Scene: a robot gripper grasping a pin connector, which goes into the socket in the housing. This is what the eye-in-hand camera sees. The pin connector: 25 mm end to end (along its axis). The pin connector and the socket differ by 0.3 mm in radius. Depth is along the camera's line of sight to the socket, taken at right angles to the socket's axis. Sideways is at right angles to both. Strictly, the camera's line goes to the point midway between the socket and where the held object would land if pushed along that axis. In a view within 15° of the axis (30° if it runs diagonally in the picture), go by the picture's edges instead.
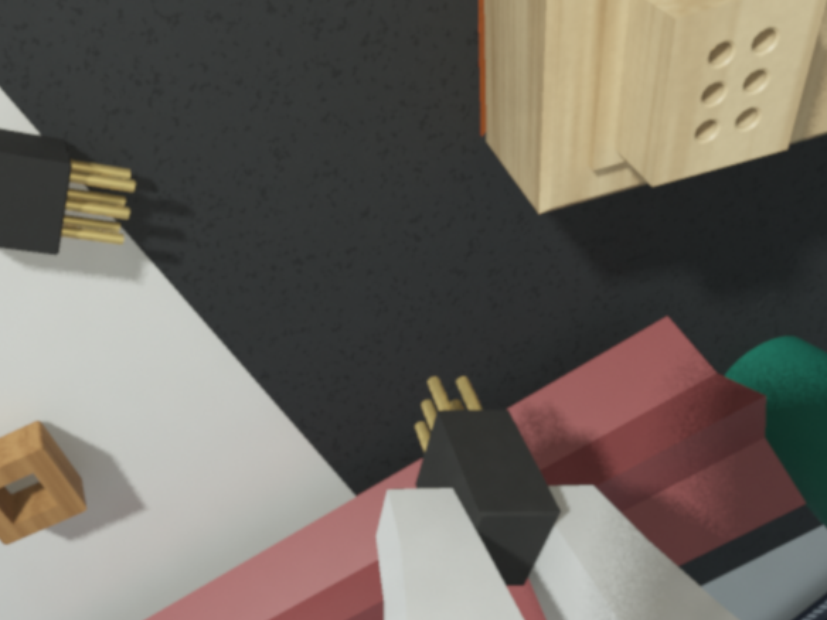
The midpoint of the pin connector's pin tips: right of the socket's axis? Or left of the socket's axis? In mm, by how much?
Left, 38.7 mm
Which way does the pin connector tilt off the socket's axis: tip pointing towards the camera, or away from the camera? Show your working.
If it were straight, the pin connector would be seen about 45° from end-on
It's seen about 42° from end-on
Its back end leans 45 - 42 = 3° towards the camera, so its tip points away from the camera
Answer: Away
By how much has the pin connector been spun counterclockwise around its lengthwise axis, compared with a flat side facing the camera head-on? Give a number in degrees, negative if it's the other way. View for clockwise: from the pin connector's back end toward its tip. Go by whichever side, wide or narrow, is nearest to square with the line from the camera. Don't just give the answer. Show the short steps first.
Across its tip, its midline runs from (423, 404) to (458, 403)
Square to the camera, that would run from (423, 411) to (458, 396)
So it's rolled about 30° clockwise
Answer: -30
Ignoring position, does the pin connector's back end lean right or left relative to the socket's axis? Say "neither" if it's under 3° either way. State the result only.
neither
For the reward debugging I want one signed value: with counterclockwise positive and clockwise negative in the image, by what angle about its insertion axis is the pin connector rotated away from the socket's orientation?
-17°
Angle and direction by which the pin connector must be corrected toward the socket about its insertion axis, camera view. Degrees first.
17° counterclockwise
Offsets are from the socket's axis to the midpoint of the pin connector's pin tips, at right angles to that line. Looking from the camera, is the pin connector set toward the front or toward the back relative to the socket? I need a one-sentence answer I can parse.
It is set toward the back.
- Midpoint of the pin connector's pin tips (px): (441, 403)
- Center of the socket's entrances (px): (735, 88)
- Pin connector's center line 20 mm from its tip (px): (490, 520)
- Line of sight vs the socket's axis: 39°
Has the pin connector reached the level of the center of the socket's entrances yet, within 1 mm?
Yes
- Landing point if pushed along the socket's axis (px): (440, 402)
